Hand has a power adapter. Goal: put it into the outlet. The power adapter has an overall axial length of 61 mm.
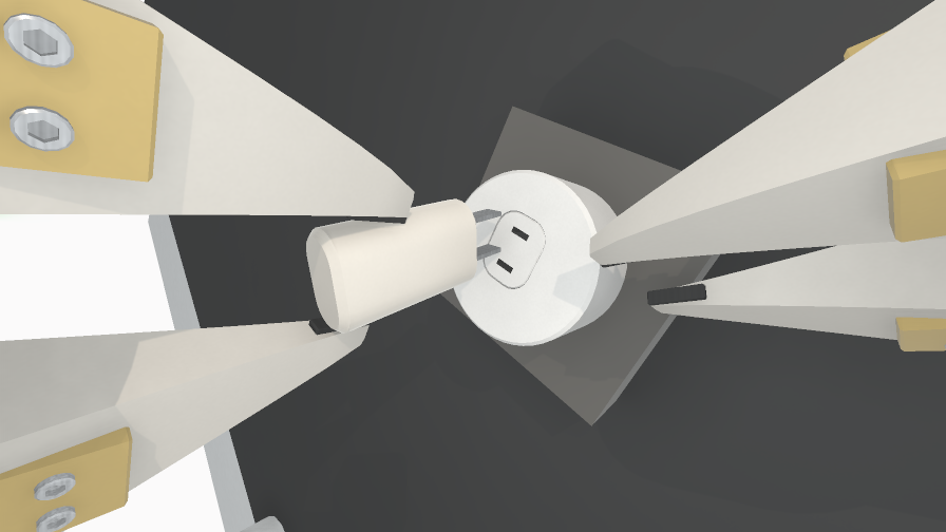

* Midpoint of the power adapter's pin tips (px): (495, 230)
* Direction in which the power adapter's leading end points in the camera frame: [0.71, -0.28, 0.65]
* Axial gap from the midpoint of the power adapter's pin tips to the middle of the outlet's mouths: 3 mm
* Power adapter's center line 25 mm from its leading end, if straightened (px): (445, 226)
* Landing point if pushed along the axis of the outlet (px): (499, 230)

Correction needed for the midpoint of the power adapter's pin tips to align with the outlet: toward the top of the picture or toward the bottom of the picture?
Down

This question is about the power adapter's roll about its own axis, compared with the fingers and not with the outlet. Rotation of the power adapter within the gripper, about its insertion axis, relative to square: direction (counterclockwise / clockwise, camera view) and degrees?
counterclockwise, 17°

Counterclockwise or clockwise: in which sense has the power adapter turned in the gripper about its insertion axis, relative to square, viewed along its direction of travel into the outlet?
Counterclockwise

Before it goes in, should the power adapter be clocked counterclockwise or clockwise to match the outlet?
clockwise

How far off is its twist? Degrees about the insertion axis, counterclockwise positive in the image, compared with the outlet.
+17

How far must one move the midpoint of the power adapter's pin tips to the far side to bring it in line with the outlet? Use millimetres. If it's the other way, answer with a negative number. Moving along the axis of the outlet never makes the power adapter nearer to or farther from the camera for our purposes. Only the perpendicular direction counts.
-6

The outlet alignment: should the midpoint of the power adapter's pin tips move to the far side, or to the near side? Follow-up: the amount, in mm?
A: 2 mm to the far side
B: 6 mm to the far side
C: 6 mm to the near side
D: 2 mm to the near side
C

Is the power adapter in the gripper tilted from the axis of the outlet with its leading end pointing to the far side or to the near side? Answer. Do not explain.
Near side

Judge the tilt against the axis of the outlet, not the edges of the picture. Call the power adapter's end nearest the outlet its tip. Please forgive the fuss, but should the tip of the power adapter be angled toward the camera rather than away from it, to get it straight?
No

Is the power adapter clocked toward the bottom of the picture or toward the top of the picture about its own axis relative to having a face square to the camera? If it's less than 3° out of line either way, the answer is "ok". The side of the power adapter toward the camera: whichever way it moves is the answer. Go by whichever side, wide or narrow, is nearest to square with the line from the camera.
Down
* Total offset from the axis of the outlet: 9 mm
